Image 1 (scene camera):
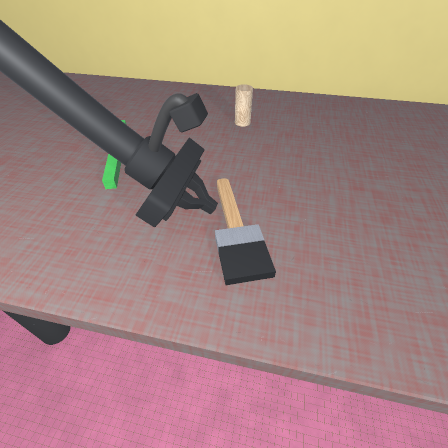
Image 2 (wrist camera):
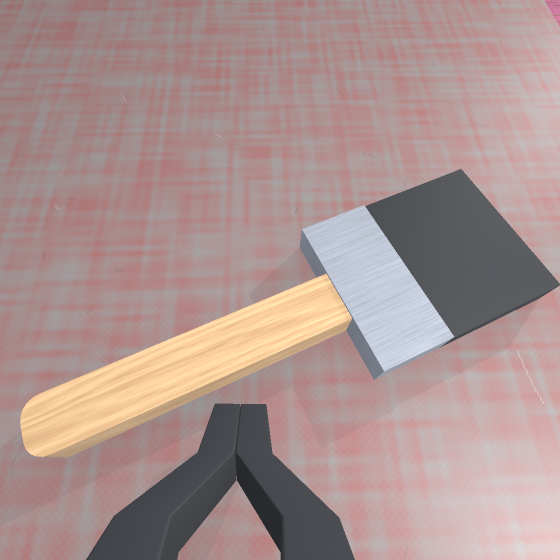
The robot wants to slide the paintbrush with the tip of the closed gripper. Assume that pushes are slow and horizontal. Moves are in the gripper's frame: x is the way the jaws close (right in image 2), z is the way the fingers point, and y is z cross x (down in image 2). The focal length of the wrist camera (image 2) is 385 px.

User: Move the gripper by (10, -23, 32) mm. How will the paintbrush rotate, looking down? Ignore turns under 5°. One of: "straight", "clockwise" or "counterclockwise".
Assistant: clockwise

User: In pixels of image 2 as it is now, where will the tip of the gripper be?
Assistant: (276, 298)

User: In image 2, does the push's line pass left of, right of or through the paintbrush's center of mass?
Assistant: Left of it
